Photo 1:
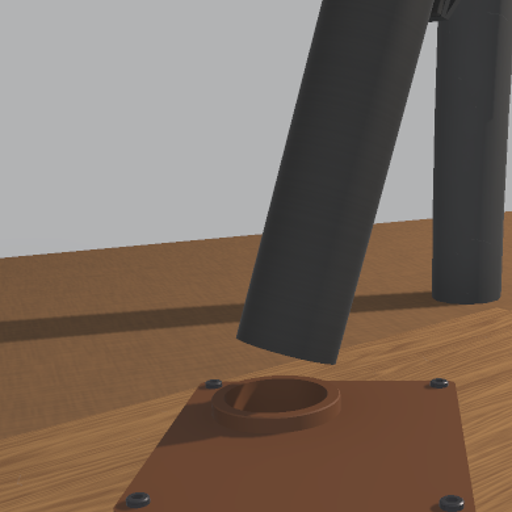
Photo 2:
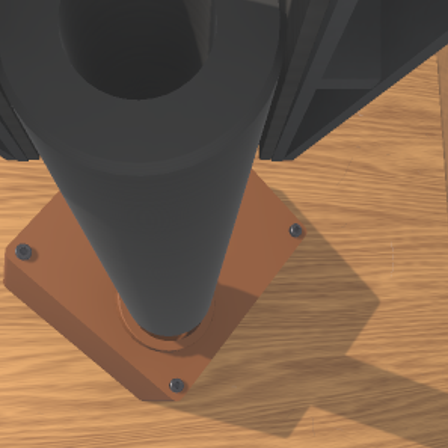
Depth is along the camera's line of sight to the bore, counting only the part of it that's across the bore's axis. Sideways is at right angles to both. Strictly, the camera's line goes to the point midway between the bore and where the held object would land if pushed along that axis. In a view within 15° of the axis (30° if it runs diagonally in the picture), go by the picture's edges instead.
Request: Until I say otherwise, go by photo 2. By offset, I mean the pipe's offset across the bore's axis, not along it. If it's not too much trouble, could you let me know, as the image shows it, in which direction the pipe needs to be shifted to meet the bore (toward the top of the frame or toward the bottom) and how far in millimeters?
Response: Toward the bottom of the frame, 2.3 mm
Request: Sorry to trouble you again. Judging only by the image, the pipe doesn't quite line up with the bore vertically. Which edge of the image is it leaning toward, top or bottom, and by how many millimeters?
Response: Top, 2.3 mm
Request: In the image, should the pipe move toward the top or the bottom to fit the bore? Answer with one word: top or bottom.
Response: bottom
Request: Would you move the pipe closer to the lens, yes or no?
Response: No
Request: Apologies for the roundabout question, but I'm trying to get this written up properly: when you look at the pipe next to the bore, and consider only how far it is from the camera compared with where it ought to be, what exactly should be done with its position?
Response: Move it farther from the camera
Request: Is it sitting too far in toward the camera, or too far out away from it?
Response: Too far in toward the camera
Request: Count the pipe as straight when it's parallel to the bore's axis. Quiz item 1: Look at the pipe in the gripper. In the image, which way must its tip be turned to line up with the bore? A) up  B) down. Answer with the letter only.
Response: A
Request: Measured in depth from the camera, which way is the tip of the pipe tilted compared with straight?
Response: Away from the camera
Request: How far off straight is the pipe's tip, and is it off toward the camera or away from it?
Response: 17°, away from the camera
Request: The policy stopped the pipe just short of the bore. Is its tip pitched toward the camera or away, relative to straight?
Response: Its tip is pitched away from the camera.
